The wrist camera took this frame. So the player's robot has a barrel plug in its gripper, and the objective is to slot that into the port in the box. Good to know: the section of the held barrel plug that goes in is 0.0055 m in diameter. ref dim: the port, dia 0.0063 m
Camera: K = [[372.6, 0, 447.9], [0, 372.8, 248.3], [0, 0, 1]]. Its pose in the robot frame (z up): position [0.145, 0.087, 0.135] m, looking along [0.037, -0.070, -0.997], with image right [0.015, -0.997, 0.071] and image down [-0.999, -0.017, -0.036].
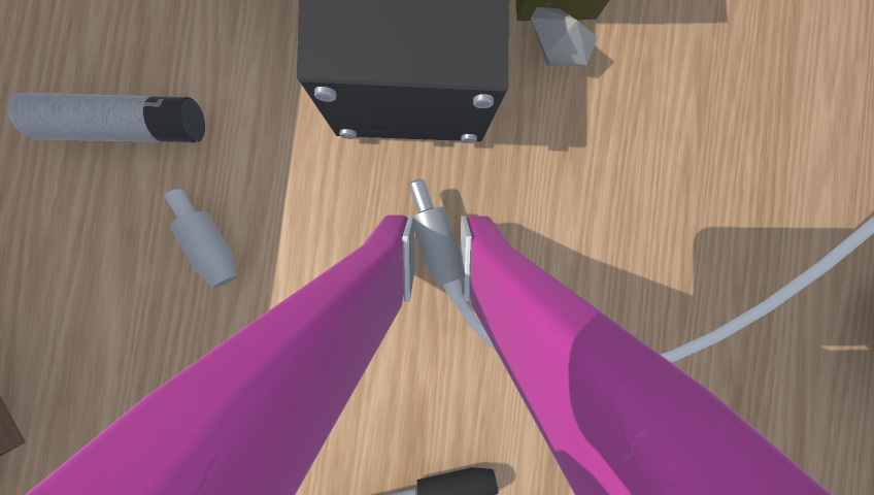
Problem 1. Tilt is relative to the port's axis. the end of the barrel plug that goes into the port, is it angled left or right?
left
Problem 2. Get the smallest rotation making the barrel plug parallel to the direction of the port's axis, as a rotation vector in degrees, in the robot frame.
[0, 1, -20]
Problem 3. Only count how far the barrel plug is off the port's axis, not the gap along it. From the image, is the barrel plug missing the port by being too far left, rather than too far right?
No
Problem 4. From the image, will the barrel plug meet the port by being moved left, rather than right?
Yes
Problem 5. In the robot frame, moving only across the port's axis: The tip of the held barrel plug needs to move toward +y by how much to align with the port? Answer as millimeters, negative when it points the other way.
12
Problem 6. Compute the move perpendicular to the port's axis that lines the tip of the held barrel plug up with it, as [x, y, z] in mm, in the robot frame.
[0.0, 12.1, -0.5]
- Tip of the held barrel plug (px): (415, 181)
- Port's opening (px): (379, 127)
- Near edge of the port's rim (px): (379, 123)
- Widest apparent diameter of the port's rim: 19 px
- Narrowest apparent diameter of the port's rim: 7 px
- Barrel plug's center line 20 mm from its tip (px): (435, 238)
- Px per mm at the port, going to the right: 3.1
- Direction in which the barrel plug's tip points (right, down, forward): [-0.33, -0.94, 0.00]
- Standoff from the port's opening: 17 mm
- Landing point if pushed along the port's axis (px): (416, 128)
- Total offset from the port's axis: 12 mm
